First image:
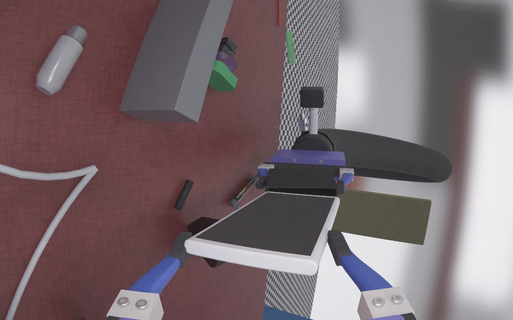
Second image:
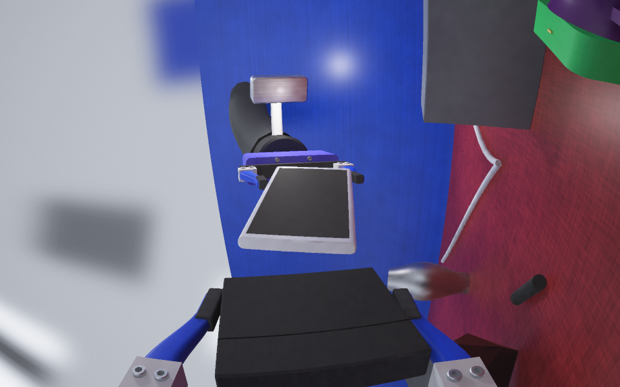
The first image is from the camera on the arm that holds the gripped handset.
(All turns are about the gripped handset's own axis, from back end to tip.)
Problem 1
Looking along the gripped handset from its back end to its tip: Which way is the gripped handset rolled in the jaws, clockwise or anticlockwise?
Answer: Clockwise
